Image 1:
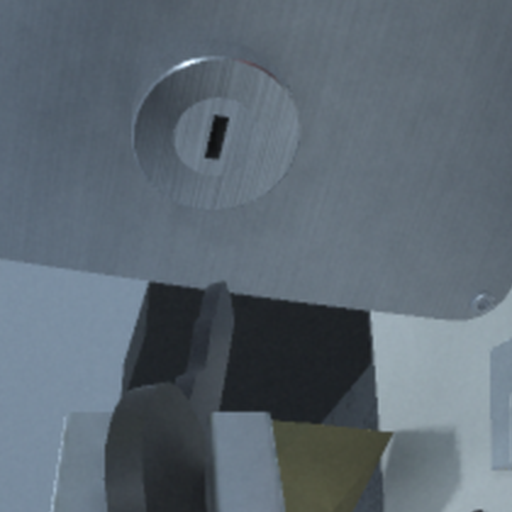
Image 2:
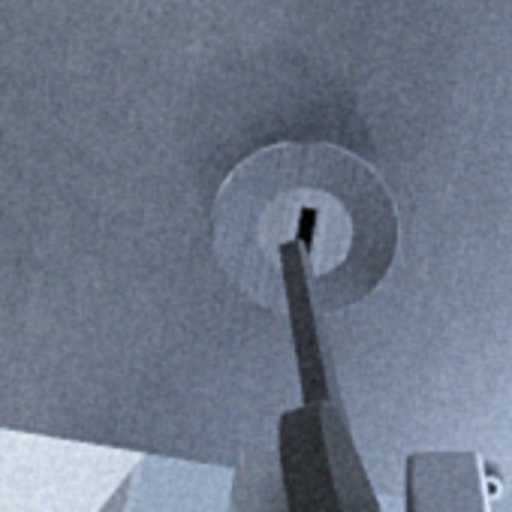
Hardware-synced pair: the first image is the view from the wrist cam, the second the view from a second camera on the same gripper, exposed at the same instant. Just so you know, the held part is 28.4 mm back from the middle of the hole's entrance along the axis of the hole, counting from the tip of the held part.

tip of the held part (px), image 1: (219, 289)
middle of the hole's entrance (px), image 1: (216, 137)
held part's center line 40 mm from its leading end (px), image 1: (176, 486)
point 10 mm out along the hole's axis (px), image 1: (221, 166)
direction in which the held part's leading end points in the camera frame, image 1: [0.15, -0.36, 0.92]
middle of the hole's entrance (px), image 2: (305, 232)
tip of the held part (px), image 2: (297, 254)
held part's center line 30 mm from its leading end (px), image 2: (332, 436)
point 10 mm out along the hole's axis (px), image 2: (299, 260)
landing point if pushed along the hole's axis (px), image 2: (314, 173)
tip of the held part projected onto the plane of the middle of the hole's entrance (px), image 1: (206, 186)
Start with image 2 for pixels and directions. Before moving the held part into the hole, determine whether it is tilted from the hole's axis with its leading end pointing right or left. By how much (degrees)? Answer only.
left, 11°
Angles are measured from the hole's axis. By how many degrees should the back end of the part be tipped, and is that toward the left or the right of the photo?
11°, toward the left.
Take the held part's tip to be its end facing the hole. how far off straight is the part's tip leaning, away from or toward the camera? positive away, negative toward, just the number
-6°
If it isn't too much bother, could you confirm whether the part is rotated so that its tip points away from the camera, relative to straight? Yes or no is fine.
No
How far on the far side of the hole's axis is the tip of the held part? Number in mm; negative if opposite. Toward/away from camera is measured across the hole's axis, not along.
-8.8
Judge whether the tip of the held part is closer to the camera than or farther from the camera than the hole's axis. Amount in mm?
closer, 8.8 mm
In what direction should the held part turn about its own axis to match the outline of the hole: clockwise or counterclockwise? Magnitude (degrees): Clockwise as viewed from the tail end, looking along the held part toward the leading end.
clockwise, 30°
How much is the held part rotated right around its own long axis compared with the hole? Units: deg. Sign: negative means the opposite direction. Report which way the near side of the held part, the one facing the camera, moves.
-30
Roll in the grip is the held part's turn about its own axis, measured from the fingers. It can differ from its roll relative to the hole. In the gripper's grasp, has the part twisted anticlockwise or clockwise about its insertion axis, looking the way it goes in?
Anticlockwise
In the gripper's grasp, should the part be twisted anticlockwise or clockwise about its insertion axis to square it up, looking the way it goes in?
Clockwise
